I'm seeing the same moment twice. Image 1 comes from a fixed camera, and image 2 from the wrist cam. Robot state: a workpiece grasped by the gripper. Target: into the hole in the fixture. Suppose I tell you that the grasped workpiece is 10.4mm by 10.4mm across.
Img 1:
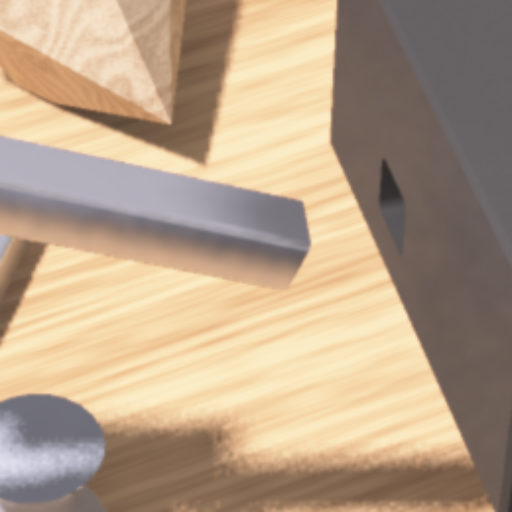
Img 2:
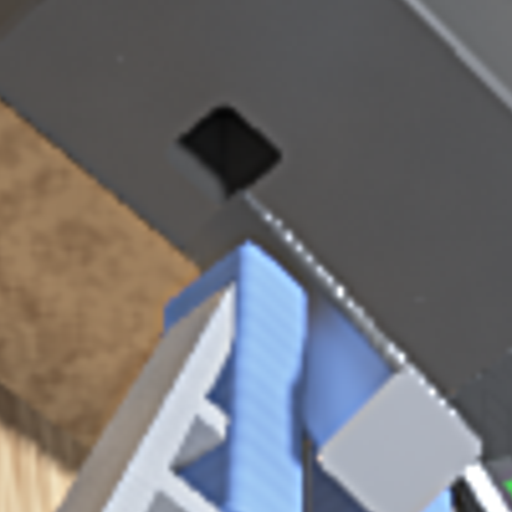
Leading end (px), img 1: (293, 245)
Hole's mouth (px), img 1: (392, 206)
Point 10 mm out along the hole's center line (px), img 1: (328, 218)
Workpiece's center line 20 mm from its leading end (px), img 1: (166, 219)
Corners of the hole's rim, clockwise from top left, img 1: (382, 153), (406, 205), (402, 259), (378, 207)
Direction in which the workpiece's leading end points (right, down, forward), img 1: [0.90, 0.22, 0.38]
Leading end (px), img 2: (241, 247)
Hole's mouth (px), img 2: (223, 155)
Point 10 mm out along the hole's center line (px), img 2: (223, 197)
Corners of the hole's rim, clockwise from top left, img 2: (159, 154), (224, 99), (287, 156), (222, 210)
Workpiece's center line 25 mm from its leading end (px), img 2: (277, 293)
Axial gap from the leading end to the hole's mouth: 16.5 mm
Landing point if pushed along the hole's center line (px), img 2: (241, 175)
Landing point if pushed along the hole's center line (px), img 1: (399, 225)
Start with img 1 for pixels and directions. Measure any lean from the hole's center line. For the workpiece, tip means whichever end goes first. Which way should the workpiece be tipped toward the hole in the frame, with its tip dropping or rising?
rising
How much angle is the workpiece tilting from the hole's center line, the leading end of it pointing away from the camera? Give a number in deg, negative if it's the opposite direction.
10
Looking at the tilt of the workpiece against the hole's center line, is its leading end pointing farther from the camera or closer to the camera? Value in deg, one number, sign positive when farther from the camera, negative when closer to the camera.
10
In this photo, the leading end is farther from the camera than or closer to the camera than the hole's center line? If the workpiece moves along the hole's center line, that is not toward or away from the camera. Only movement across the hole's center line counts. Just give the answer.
Closer
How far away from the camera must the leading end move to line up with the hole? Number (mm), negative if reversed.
2.2
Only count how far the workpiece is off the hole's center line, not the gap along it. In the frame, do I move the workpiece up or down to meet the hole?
up
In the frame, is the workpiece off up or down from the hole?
down
